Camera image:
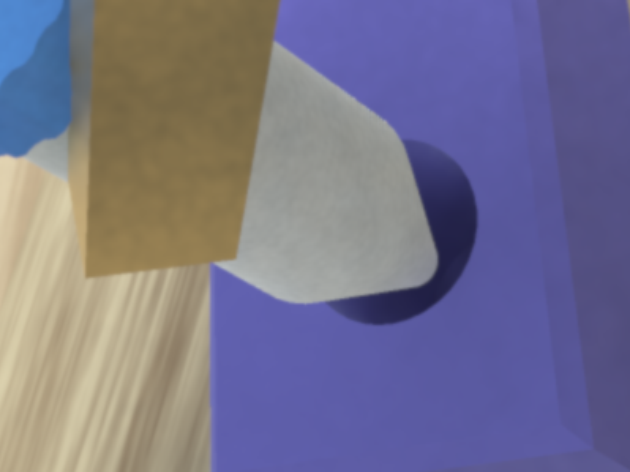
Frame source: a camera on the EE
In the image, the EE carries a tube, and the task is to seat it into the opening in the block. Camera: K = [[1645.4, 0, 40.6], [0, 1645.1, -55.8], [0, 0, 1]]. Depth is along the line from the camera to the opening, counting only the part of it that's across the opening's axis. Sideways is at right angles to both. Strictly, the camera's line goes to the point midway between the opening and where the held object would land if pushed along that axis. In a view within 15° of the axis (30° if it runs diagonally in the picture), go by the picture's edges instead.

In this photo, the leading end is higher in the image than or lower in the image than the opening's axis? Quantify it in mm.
1.2 mm lower
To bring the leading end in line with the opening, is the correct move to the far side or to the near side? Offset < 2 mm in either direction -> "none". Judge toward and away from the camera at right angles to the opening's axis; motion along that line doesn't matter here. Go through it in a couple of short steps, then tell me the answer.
Leading end at (415, 263), opening at (387, 230)
Gap along the axis ≈ 4.1 mm
Pushed straight in, it lands at (436, 276)
Its miss has a component of 66.1 px to the near side
Scale that way ≈ 9.2 px/mm
Offset = 66.1 / 9.2 = 7.2 mm
=> far side
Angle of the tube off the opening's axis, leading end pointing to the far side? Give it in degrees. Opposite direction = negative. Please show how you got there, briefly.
If it were straight, the tube would be seen about 33° from end-on
It's seen about 36° from end-on
Its tail end leans 36 - 33 = 3° to the far side, so its leading end points to the near side
=> -3
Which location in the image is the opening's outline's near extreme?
(460, 277)
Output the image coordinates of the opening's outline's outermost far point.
(322, 187)
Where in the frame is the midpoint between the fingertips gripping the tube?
(118, 80)
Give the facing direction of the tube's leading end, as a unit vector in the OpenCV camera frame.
[0.65, 0.44, 0.61]
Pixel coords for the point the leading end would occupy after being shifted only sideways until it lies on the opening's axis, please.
(366, 216)
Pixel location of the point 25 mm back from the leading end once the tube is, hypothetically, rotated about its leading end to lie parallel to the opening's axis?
(267, 166)
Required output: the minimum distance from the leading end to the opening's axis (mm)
7.3
